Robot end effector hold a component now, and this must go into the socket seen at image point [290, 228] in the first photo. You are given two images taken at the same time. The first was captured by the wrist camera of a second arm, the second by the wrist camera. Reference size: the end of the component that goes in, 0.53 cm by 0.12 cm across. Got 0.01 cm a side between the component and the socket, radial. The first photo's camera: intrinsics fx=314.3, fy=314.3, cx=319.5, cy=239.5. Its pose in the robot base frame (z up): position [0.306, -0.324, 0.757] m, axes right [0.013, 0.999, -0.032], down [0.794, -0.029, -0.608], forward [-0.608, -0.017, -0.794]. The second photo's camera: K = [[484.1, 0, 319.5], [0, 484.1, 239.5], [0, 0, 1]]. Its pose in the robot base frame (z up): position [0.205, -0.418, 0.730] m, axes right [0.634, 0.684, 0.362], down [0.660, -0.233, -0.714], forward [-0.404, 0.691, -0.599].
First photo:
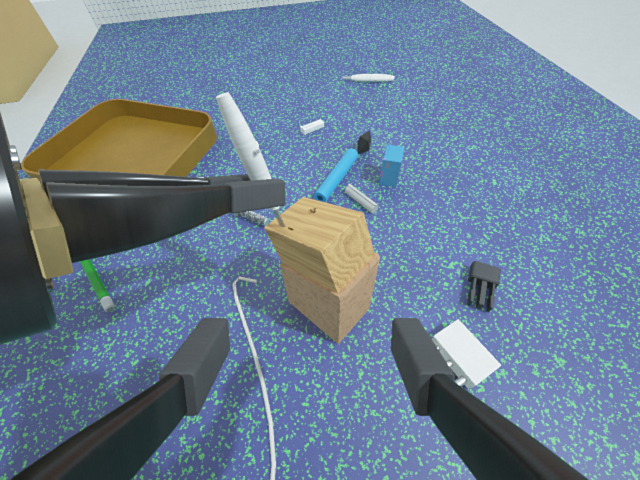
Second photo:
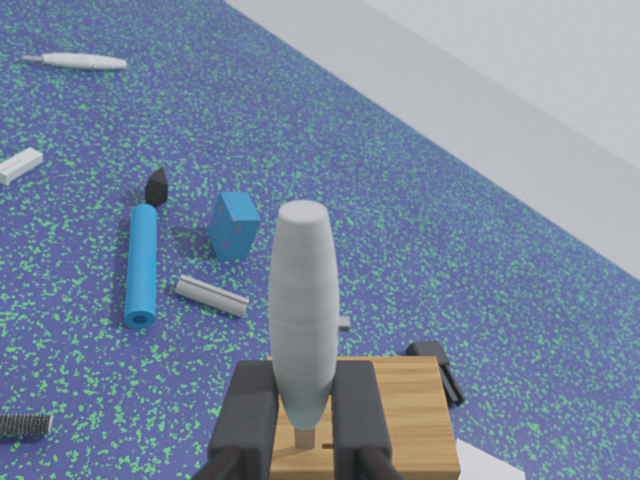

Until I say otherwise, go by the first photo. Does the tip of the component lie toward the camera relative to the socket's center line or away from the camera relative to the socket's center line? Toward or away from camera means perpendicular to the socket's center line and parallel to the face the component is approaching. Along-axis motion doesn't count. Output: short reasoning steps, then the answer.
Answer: The first photo: tip at (282, 225), socket at (290, 228)
The second photo: tip at (304, 446), socket at (332, 446)
Let g be the gap along the axis, d the offset away from the first photo's camera, and s the offset to the right in the first photo
s ≈ -3.3 mm
In the first photo it looks 3.3 mm out along the axis: 0.85 g + 0.53 d + 0.01 s = 3.3
In the second photo it looks -6.8 mm across the axis (right is positive): -0.91 d + 0.4 s = -6.8
Solving: g = 0.2 mm, d = 6.0 mm
So: away
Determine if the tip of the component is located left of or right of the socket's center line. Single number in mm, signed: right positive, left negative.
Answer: -3.3
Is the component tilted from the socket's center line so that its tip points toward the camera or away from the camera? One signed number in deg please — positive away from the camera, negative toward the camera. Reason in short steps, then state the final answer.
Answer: If it were straight, the component would be seen about 59° from end-on
It's seen about 58° from end-on
Its tail end leans 59 - 58 = 1° toward the camera, so its tip points away from the camera
So: 1
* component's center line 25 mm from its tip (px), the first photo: (265, 189)
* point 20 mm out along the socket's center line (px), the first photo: (277, 199)
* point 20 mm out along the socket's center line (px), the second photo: (333, 403)
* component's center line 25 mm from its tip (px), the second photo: (304, 390)
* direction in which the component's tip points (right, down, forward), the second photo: [-0.02, 0.77, 0.64]
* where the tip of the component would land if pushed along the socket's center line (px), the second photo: (304, 447)
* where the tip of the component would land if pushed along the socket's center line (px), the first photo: (282, 226)
